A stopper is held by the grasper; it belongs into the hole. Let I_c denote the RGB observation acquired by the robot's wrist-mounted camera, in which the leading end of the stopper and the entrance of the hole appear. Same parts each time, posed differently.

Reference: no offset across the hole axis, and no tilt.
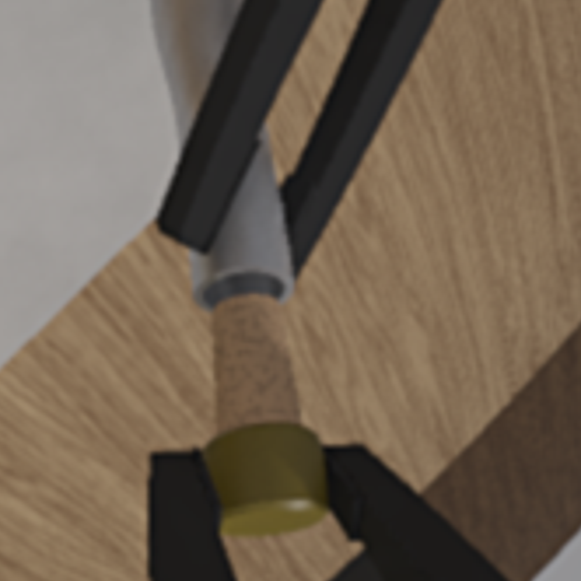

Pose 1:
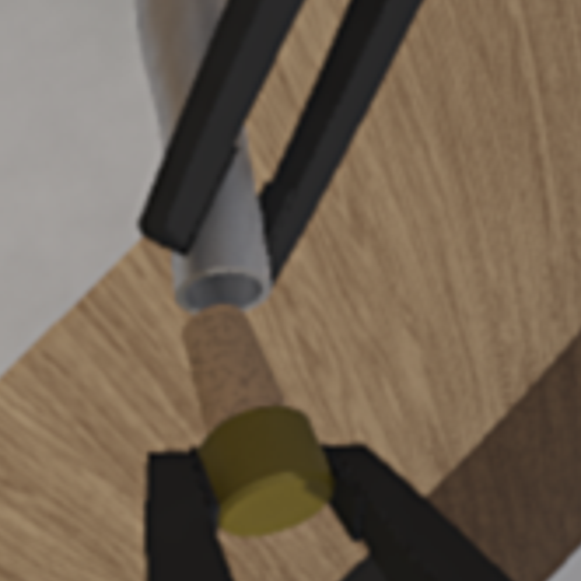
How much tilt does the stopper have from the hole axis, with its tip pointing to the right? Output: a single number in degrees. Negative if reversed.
-11
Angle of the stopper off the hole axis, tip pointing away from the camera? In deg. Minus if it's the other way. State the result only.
10
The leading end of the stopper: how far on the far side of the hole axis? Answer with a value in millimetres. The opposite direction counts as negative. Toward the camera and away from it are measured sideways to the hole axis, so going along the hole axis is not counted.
-0.6
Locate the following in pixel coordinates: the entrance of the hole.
(223, 293)
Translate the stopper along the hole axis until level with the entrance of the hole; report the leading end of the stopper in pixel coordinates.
(211, 292)

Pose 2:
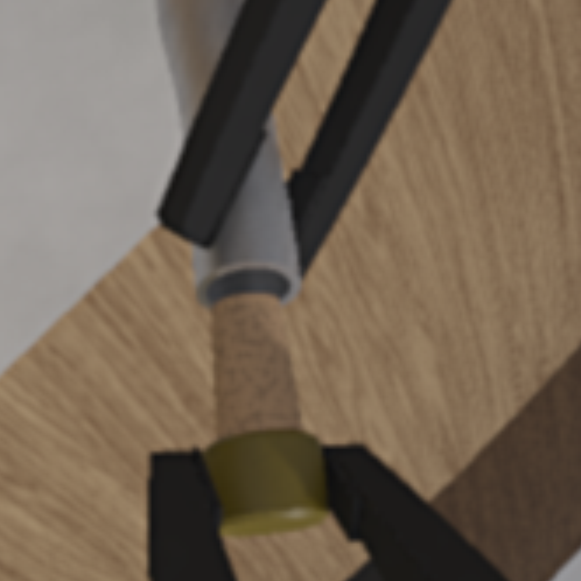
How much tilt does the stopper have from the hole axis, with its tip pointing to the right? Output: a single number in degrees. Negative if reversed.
-1
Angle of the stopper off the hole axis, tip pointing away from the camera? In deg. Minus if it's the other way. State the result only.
-6
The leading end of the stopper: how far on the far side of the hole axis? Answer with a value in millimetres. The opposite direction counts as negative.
3.6
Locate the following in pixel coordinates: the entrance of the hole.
(248, 290)
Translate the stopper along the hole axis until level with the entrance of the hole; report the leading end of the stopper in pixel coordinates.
(245, 300)

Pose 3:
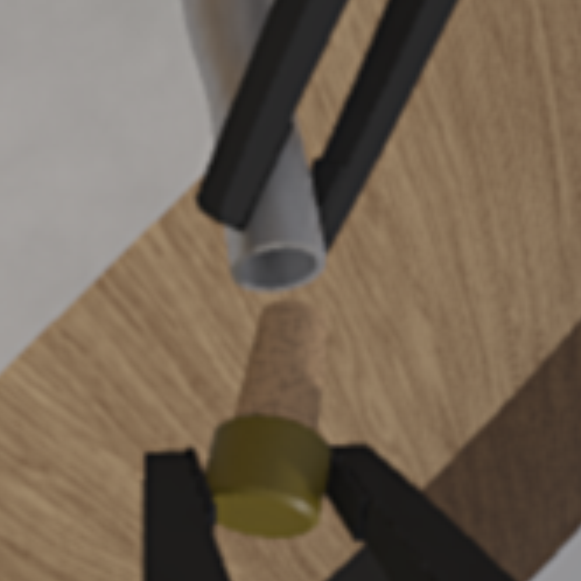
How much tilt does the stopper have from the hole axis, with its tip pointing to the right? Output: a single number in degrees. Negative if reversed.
15
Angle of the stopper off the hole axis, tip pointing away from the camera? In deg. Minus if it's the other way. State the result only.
9
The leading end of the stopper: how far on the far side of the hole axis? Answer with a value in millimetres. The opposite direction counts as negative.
-1.5
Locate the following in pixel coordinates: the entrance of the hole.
(278, 268)
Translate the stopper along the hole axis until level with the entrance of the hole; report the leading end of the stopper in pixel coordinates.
(285, 263)

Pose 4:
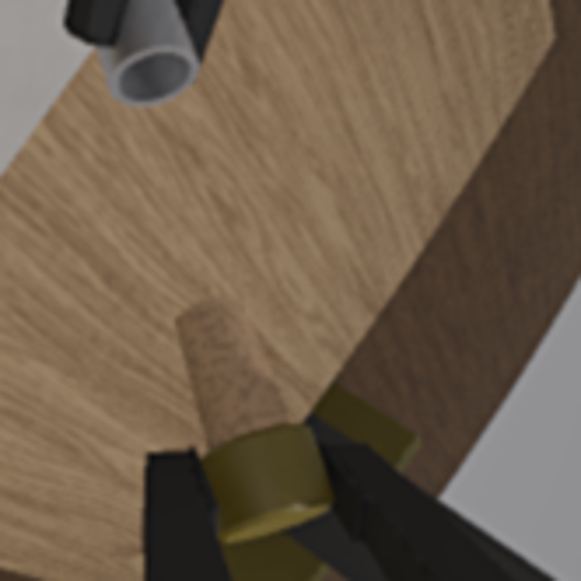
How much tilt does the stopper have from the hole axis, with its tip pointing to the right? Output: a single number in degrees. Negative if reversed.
-1
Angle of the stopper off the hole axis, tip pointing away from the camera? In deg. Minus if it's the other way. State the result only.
0
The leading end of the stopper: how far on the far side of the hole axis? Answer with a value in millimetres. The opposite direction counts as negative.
3.7
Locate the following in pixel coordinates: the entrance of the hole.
(154, 77)
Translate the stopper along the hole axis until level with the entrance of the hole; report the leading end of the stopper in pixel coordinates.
(137, 94)

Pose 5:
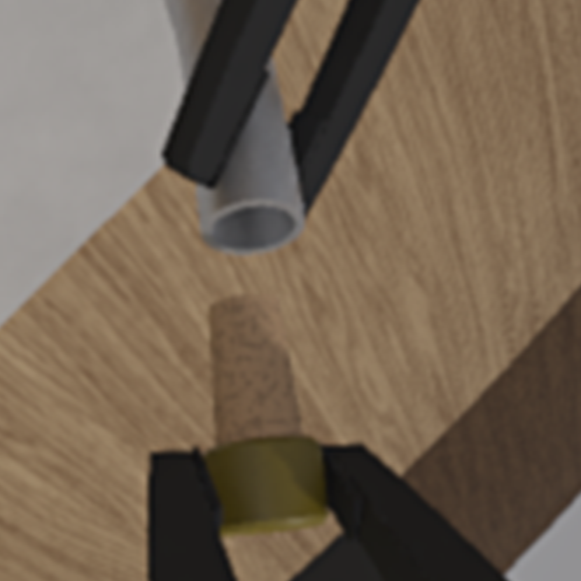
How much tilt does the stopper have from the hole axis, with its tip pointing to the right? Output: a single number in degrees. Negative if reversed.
0
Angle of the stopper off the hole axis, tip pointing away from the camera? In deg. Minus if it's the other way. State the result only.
-8
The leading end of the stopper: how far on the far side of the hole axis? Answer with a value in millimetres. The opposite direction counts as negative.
4.5
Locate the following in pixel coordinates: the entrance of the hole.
(253, 228)
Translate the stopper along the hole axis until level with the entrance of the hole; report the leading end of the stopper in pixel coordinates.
(236, 243)

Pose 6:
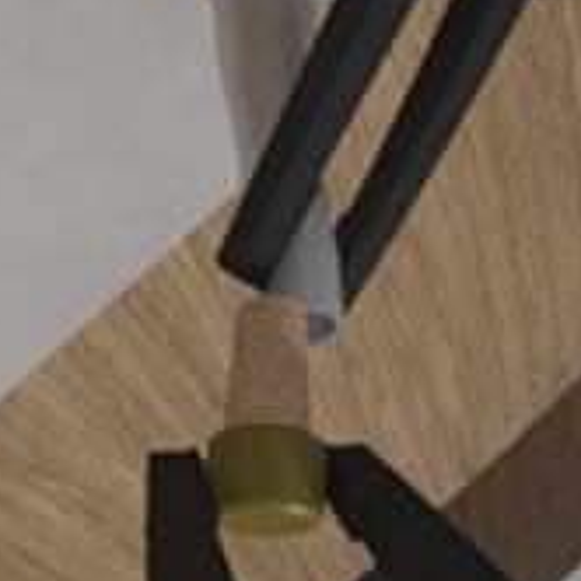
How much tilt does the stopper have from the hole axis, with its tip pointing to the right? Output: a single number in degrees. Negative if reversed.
4
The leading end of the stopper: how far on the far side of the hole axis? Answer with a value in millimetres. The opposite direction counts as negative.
-9.5
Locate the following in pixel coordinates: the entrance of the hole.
(295, 329)
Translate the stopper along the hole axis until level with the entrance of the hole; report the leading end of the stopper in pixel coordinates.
(270, 308)

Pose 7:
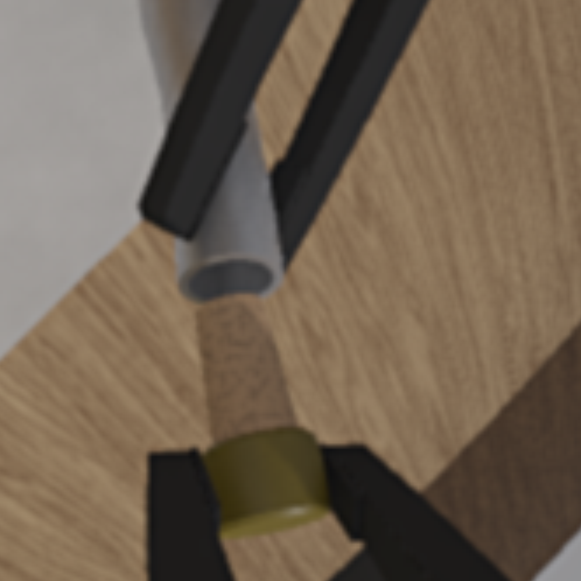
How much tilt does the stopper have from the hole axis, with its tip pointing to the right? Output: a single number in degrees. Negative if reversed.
-5
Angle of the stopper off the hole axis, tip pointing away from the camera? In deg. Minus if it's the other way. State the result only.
-6
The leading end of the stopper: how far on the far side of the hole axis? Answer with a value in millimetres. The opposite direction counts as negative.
4.6
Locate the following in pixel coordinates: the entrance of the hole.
(231, 281)
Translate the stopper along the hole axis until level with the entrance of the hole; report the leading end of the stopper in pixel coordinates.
(227, 294)
